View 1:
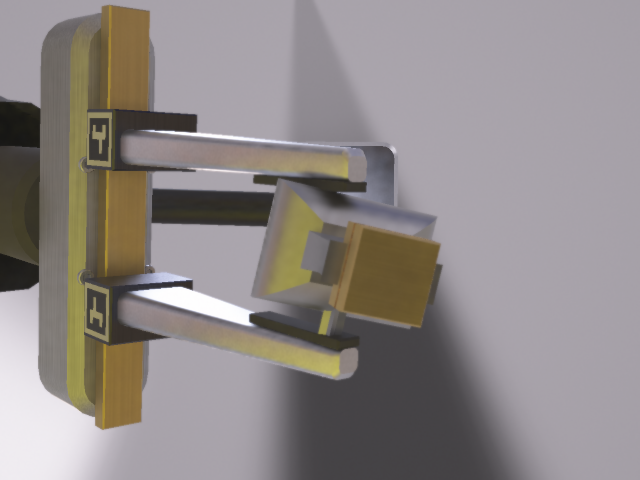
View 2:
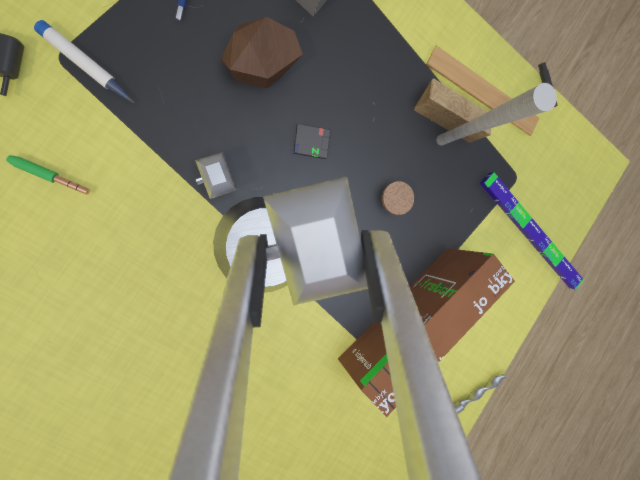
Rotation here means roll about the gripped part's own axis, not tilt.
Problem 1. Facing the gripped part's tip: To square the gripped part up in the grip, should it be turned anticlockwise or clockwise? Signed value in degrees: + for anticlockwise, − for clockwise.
11
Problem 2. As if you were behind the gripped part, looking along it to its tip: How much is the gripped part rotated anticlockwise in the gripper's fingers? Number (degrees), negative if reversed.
11
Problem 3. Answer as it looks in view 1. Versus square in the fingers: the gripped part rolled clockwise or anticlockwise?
Clockwise
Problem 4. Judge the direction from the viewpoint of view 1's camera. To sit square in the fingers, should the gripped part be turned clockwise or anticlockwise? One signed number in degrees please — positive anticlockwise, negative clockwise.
11
